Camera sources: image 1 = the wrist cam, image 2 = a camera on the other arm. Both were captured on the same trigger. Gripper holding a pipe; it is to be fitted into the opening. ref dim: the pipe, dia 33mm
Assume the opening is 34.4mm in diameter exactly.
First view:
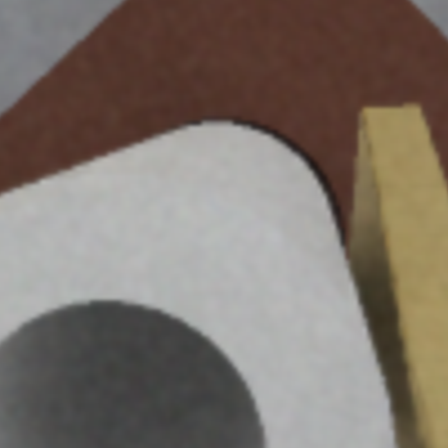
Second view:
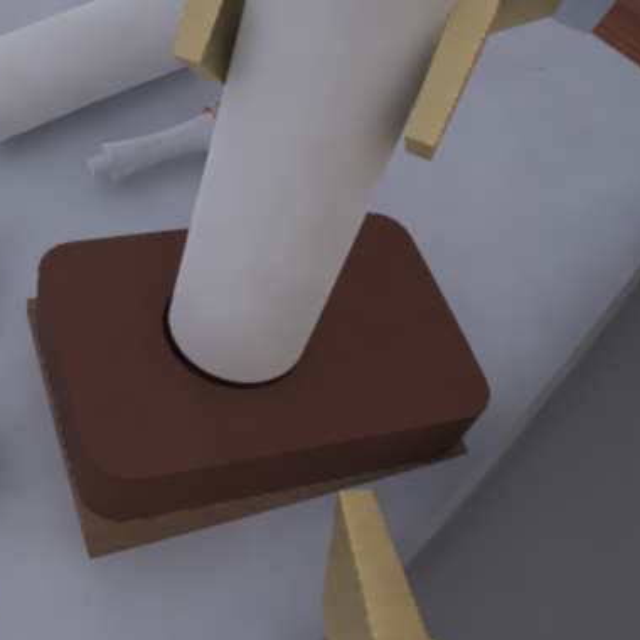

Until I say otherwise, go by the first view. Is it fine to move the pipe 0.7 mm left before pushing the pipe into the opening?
No. That move goes the wrong way. Shift the pipe 0.7 mm right. Then slide it straight in.
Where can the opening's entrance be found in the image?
(222, 239)
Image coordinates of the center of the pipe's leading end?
(216, 241)
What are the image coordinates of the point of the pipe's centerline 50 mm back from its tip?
(191, 291)
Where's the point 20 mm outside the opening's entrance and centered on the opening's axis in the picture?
(214, 255)
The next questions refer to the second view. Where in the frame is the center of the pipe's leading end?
(238, 324)
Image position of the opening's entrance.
(233, 328)
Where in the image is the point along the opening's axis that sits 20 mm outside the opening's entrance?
(252, 274)
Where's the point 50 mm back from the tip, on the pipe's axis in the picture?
(291, 171)
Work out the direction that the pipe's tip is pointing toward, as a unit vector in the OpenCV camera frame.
[-0.12, 0.48, 0.87]
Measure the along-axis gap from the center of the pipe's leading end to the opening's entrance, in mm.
2.3 mm
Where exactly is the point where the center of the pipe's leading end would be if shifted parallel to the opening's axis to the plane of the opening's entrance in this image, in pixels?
(236, 329)
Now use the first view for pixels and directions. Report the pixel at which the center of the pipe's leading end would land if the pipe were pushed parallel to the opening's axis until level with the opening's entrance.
(217, 239)
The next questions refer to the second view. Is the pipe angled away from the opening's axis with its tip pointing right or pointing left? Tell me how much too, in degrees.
0°
